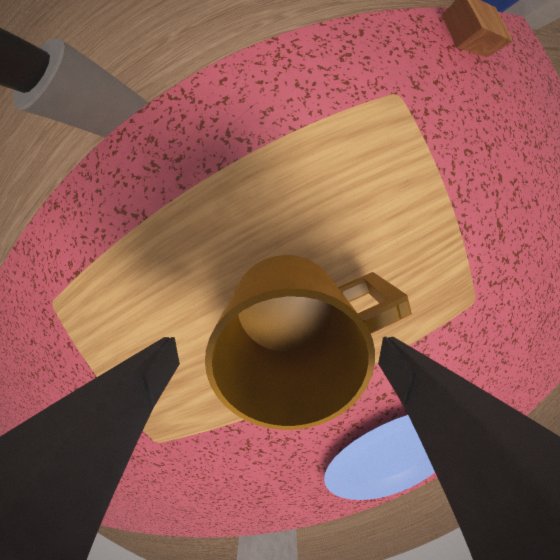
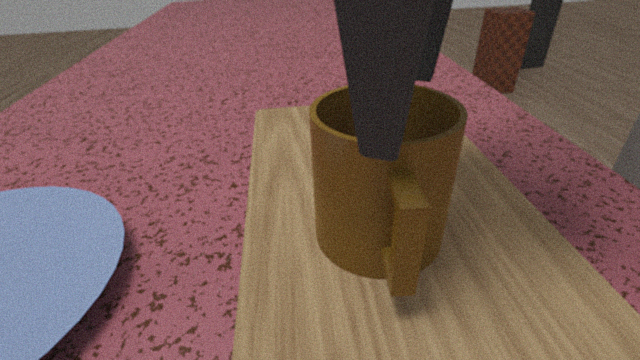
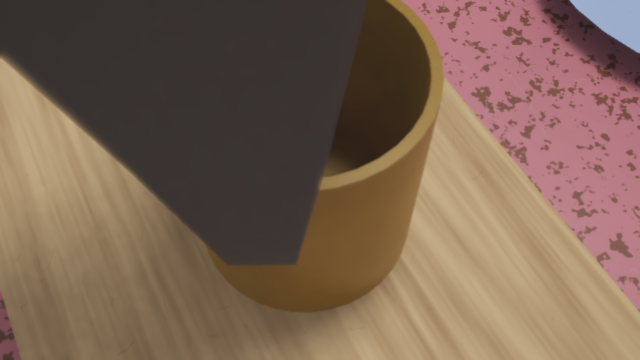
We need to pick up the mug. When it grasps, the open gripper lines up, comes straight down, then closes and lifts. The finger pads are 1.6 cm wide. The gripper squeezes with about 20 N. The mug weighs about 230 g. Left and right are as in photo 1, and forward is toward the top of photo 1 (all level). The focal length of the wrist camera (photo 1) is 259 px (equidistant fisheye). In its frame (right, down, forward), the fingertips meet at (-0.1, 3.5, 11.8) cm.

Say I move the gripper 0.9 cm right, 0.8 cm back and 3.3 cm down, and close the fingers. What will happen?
It's held firmly, and lifts cleanly.
